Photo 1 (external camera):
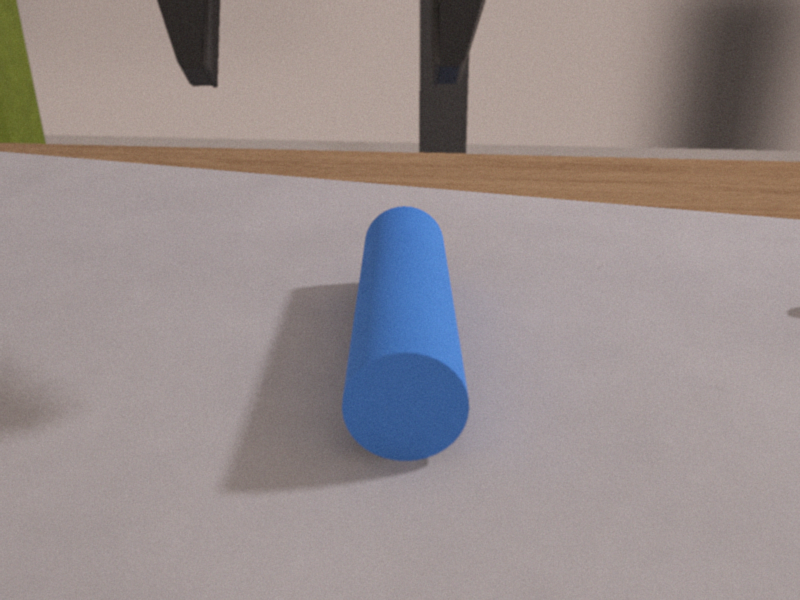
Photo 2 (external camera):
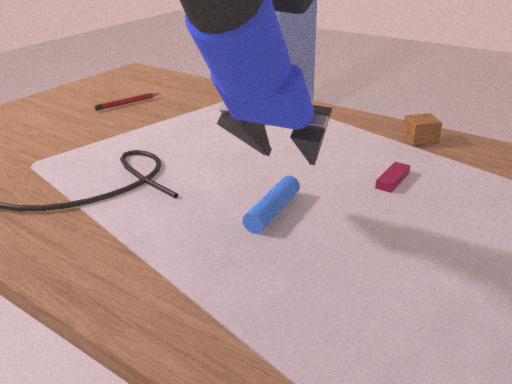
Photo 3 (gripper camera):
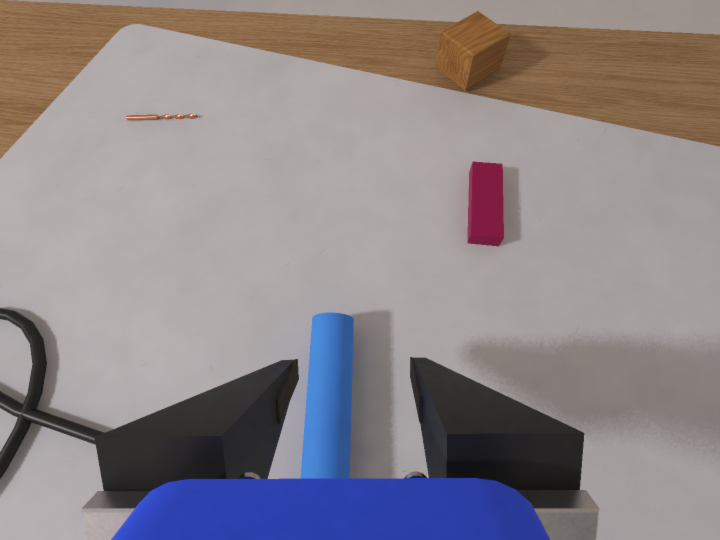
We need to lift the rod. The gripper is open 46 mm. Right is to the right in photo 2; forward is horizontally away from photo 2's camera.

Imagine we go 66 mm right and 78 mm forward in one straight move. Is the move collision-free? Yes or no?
Yes
